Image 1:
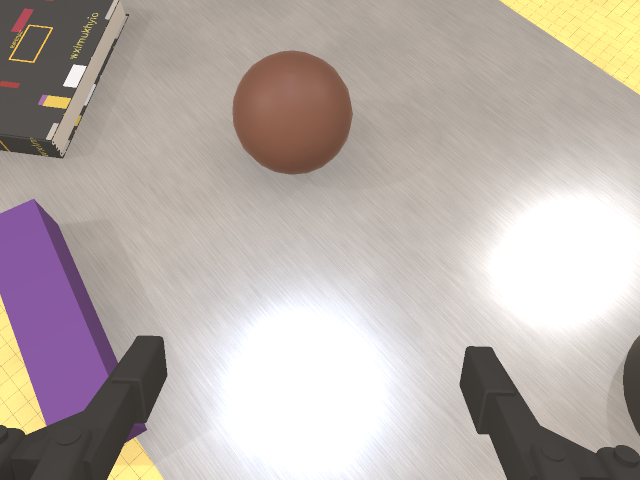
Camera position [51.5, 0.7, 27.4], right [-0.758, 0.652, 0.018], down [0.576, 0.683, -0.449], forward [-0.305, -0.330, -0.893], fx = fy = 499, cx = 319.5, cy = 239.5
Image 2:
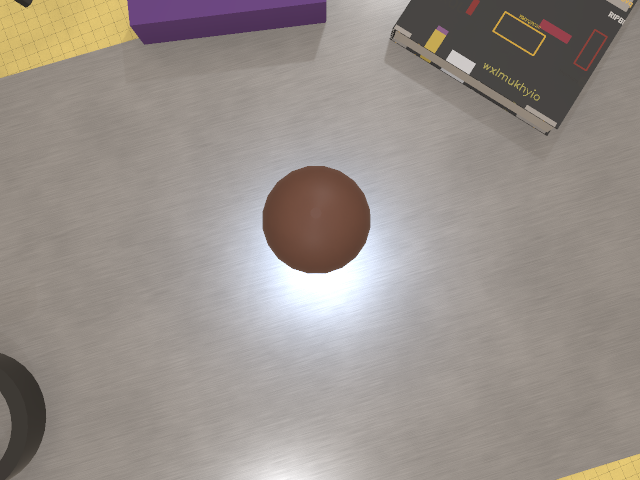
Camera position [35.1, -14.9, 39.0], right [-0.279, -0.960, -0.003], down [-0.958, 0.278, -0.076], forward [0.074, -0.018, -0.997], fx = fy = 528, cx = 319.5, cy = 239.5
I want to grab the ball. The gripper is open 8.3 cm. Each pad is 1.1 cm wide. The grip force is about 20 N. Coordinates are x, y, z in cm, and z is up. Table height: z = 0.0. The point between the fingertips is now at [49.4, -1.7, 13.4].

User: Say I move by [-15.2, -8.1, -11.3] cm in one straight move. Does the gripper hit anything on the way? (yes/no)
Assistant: yes

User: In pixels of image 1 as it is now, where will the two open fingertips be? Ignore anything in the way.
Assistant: [347, 146] and [478, 150]

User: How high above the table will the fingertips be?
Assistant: 2.1 cm
